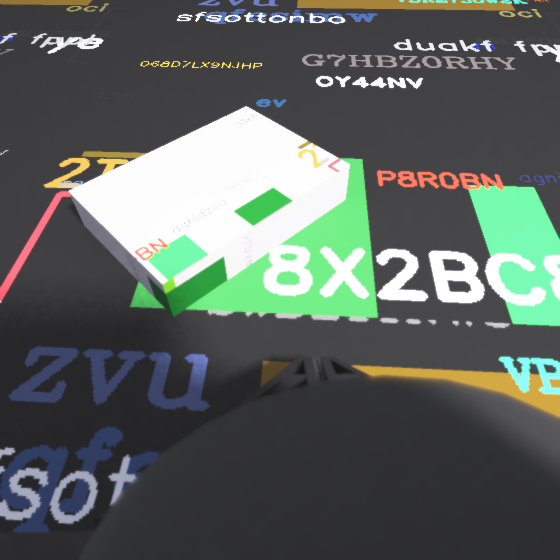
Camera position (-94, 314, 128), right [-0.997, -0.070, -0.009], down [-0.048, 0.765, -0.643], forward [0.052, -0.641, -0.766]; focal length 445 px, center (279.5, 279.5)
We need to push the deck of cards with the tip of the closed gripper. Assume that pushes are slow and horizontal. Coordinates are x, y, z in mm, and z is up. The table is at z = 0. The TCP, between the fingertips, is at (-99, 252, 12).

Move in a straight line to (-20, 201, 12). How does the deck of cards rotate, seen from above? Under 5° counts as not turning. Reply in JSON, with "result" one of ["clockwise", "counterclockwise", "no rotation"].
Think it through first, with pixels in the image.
The push goes from (315, 377) to (104, 239).
In the image, it goes mostly left.
The center of mass is at (215, 195). Projected to the push's height, it's at (214, 189).
The push's line passes below the center of mass.
Pushing left, below the center of mass, turns it clockwise.
Answer: {"result": "clockwise"}

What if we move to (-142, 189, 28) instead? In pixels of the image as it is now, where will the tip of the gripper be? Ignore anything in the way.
(447, 195)
